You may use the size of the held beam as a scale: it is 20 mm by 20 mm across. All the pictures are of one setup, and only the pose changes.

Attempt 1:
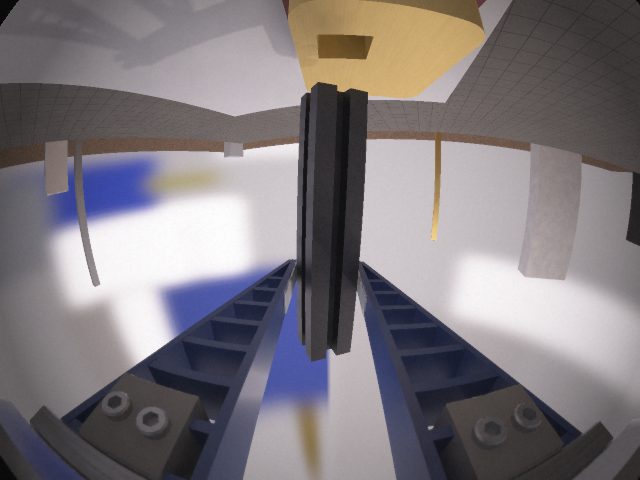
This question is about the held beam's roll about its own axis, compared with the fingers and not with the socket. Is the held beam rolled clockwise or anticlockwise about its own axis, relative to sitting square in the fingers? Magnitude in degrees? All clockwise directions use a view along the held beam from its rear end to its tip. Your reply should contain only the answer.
clockwise, 23°
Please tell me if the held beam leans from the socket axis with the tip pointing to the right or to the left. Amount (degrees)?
right, 3°
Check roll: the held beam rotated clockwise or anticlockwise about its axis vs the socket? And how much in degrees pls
clockwise, 23°
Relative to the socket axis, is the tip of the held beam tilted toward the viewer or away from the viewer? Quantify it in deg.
0°
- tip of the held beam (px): (332, 94)

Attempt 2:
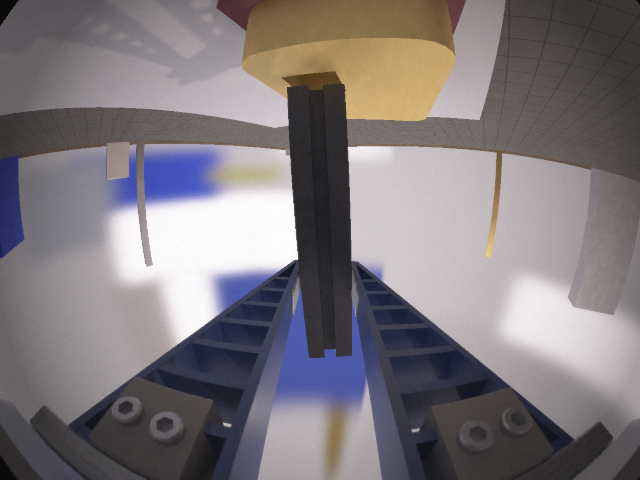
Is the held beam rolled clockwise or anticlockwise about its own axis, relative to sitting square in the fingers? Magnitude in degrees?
clockwise, 2°
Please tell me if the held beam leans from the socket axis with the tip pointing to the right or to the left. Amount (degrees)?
left, 5°
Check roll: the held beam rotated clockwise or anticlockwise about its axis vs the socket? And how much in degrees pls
clockwise, 17°
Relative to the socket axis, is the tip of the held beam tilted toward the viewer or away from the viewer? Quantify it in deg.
toward, 2°
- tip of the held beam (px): (316, 93)

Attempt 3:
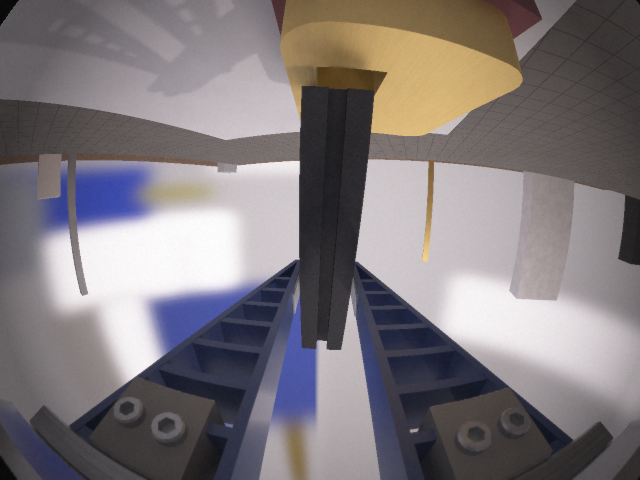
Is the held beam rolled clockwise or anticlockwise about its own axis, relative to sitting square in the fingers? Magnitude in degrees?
0°
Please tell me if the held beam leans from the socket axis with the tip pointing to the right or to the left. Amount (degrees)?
right, 3°
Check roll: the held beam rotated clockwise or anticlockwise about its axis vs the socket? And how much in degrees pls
anticlockwise, 2°
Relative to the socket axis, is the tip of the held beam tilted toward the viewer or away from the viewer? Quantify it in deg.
toward, 20°
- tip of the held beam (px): (337, 90)

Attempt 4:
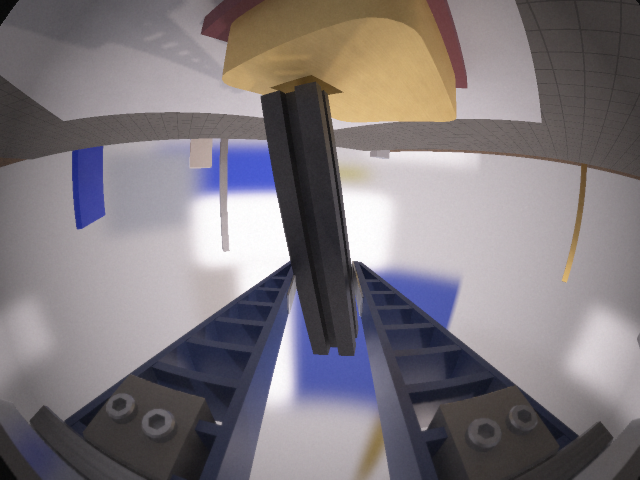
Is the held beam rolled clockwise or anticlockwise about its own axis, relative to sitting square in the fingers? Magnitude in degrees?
anticlockwise, 11°
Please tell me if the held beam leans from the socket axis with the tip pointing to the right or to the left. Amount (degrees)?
left, 11°
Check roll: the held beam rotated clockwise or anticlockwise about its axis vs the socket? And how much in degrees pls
clockwise, 23°
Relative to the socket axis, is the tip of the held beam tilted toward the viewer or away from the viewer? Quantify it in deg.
toward, 3°
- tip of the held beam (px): (296, 94)

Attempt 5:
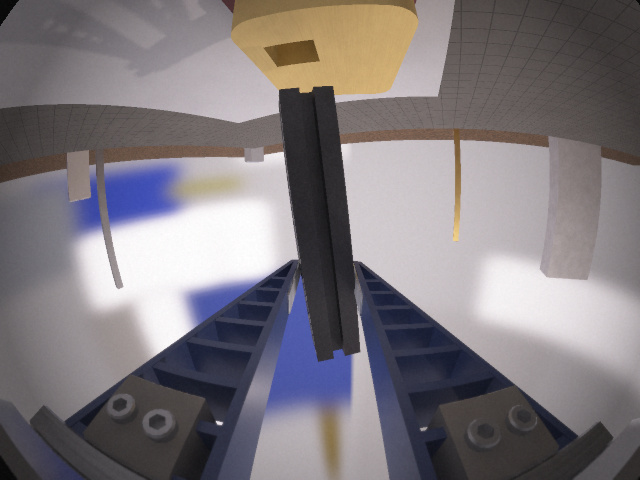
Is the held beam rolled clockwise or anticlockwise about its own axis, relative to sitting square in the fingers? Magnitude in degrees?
clockwise, 11°
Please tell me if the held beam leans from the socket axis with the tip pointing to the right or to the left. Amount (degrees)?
left, 4°
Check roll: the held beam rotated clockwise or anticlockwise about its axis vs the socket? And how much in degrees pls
clockwise, 17°
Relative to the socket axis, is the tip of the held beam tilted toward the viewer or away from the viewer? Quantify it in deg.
away, 1°
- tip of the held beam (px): (303, 96)
